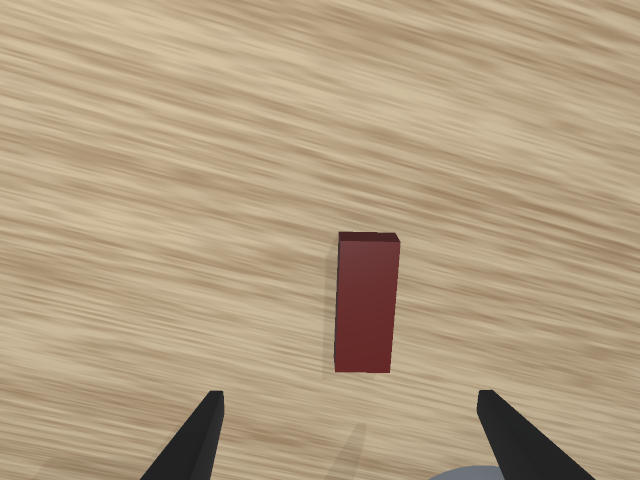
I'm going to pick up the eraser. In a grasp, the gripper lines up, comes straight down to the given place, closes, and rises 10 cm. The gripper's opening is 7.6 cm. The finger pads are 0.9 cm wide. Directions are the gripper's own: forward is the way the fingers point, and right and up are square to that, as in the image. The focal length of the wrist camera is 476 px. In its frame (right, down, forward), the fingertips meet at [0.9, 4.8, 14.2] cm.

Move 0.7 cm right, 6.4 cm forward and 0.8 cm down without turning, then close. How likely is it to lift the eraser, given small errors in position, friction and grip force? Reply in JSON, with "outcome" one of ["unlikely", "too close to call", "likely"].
{"outcome": "likely"}

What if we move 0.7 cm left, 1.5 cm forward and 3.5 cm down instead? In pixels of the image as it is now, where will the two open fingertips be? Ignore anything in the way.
[215, 459] and [432, 458]

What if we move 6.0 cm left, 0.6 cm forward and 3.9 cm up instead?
[6, 272] and [276, 273]
